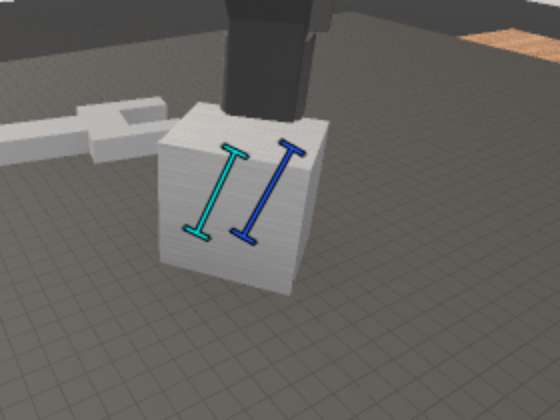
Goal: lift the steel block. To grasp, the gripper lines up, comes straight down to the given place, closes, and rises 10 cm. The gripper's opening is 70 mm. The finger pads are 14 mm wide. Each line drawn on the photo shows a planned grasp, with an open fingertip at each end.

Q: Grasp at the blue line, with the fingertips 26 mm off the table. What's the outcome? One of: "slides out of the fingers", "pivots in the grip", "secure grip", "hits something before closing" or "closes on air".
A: secure grip
